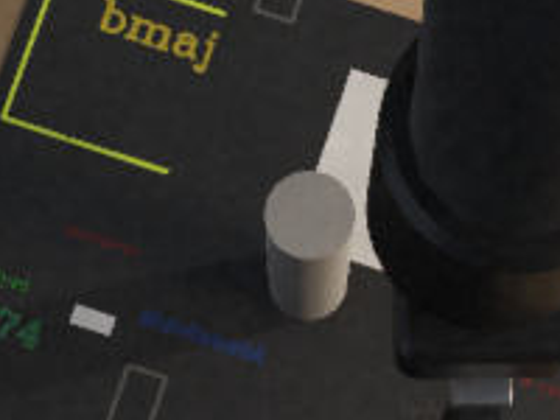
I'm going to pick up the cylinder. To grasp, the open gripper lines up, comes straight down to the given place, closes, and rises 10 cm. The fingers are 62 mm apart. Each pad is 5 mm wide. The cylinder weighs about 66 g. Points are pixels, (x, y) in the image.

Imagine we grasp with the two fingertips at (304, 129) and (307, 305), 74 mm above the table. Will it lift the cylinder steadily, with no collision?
Yes.
